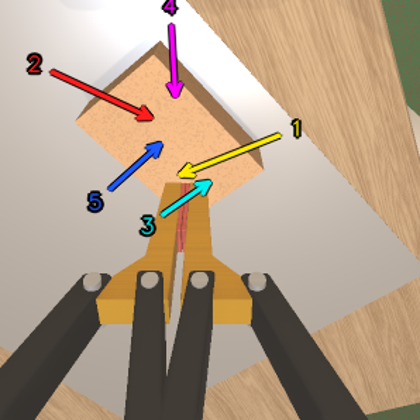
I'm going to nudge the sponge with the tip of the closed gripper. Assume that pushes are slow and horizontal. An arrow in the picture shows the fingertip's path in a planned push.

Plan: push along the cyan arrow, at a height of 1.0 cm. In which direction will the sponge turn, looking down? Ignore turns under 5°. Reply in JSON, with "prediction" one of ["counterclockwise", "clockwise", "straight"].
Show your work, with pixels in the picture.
The push goes from [162, 214] to [209, 182].
In the picture, it goes mostly right.
The center of mass is at [174, 135].
The push's line passes below the center of mass.
Pushing right, below the center of mass, turns it counterclockwise.
Answer: {"prediction": "counterclockwise"}
